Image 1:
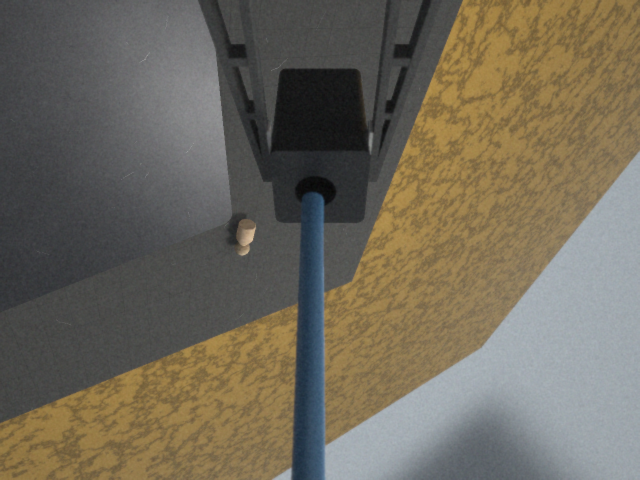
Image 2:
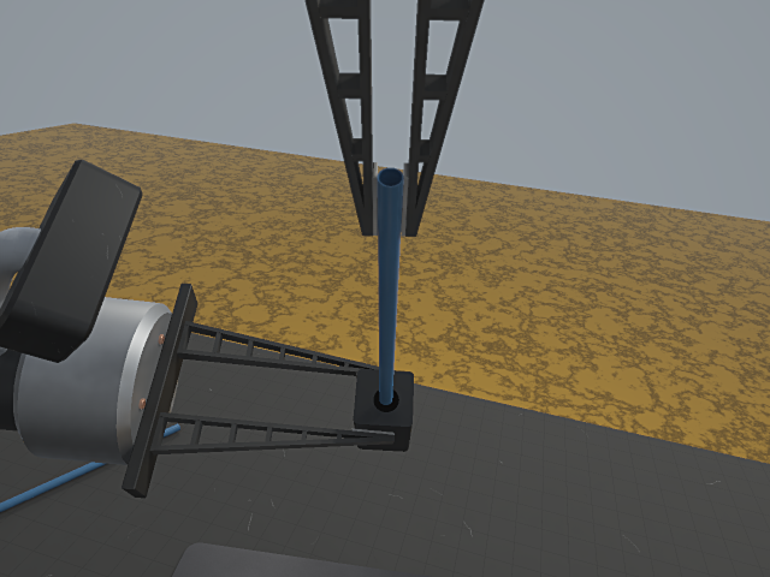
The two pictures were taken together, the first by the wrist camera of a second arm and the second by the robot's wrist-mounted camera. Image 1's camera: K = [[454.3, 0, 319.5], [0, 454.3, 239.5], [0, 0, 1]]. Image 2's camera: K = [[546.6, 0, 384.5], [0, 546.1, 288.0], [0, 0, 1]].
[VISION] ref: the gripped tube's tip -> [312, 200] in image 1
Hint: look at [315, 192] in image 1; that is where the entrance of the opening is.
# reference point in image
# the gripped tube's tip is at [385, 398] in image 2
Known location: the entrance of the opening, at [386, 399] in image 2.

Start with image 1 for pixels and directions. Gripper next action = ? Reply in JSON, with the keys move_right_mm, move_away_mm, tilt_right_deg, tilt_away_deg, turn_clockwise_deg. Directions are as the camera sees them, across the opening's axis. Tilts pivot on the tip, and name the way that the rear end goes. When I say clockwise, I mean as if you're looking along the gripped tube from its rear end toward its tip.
{"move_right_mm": 0.9, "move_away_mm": 0.1, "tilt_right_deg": 0, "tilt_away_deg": 0, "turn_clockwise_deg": 0}
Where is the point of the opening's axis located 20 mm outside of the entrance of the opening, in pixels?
[314, 239]
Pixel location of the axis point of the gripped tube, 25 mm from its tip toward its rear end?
[311, 262]
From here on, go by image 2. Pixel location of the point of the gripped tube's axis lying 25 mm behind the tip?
[386, 380]
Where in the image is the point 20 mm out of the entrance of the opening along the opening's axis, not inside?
[386, 385]
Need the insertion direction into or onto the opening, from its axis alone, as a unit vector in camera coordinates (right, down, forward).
[0.00, 0.52, 0.86]
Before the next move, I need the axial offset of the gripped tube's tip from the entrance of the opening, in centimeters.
0.4
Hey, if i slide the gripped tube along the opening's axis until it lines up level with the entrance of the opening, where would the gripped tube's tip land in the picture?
[385, 401]
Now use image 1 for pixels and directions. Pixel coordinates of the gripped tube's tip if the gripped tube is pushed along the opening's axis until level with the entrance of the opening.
[312, 191]
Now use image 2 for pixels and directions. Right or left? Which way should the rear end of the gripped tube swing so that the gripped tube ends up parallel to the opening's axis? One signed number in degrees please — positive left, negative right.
0.1
